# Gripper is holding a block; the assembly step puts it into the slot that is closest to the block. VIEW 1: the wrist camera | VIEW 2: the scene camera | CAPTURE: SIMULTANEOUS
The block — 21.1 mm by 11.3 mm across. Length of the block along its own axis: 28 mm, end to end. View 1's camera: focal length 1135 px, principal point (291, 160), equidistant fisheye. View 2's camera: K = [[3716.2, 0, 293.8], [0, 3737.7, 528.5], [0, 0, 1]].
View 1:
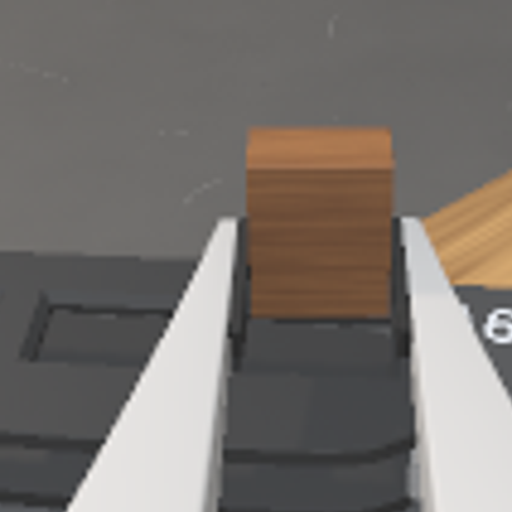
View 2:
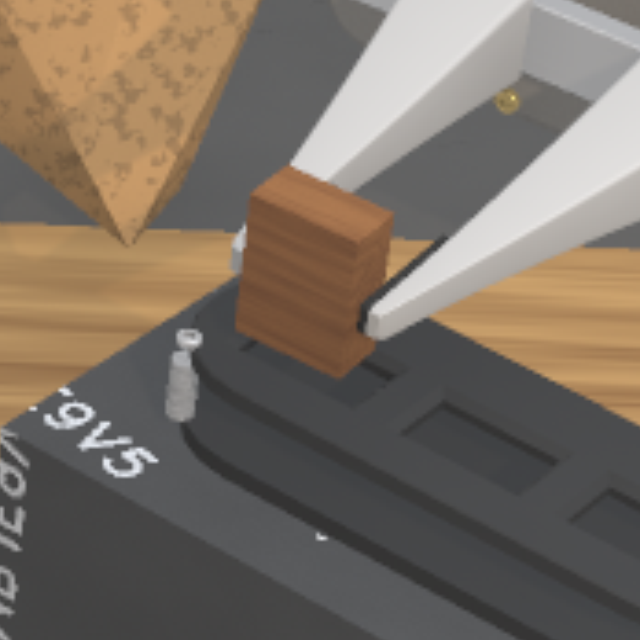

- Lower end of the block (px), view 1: (320, 295)
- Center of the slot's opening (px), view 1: (316, 337)
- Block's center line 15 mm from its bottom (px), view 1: (320, 218)
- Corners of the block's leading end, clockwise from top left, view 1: (255, 273), (384, 273), (387, 317), (252, 318)
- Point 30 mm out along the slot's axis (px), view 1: (315, 185)
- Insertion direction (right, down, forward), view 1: [0.02, 0.82, 0.57]
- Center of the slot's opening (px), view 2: (318, 354)
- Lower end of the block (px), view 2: (304, 339)
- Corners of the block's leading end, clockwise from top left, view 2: (234, 330), (271, 300), (375, 349), (339, 380)
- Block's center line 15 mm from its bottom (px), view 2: (314, 266)
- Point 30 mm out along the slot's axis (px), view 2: (341, 205)
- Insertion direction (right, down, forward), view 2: [-0.13, 0.79, 0.60]
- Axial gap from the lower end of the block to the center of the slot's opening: 5.0 mm
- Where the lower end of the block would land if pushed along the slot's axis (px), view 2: (300, 364)
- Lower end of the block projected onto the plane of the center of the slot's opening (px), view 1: (320, 318)
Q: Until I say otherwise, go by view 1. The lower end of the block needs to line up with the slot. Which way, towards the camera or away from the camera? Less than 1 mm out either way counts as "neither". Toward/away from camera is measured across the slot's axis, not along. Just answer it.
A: Towards
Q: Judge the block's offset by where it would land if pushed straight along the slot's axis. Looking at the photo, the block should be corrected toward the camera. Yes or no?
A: Yes
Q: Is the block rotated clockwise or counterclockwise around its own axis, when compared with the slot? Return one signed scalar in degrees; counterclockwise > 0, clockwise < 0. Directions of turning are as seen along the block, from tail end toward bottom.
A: 3
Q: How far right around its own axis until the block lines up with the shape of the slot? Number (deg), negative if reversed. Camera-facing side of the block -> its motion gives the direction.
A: -3
